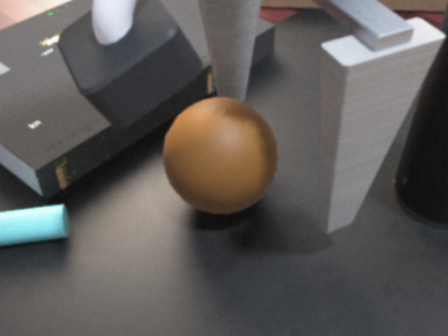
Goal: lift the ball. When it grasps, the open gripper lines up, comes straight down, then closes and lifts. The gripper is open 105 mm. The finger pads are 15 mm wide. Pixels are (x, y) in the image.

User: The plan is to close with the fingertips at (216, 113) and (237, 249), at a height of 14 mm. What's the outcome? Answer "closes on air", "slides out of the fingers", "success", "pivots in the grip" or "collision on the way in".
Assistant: success
